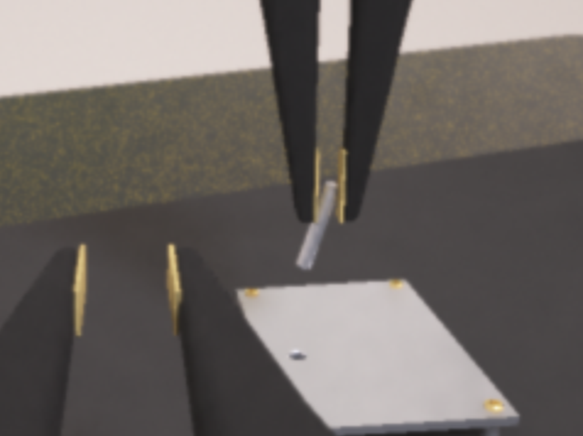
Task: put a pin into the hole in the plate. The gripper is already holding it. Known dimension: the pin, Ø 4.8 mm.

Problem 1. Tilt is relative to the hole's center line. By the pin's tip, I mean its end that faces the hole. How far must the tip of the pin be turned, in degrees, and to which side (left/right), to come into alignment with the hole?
17.4 degrees, right
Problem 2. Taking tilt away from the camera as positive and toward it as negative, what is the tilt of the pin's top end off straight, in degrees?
+5.7°
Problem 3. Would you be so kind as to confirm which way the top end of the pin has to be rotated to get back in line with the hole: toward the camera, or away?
Toward
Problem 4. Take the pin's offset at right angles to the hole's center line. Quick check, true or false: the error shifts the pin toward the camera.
True
